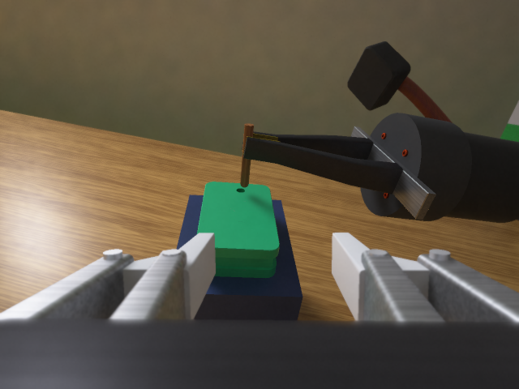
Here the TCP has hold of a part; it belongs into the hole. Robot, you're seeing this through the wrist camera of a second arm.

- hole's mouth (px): (240, 190)
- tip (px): (244, 187)
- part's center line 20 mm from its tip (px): (246, 161)
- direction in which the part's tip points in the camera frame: [-0.09, 0.90, 0.42]
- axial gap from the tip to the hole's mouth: 4.3 mm
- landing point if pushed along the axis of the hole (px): (243, 192)
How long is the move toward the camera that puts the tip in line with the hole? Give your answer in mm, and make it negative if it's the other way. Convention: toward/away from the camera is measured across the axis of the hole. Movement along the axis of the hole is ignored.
-2.2
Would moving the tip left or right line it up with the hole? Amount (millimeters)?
2.4 mm left
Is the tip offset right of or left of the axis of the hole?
right
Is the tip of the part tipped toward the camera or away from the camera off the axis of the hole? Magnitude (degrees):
4.8° toward
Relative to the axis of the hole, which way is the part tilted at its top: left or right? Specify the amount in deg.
0.7° left
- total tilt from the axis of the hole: 4.8°
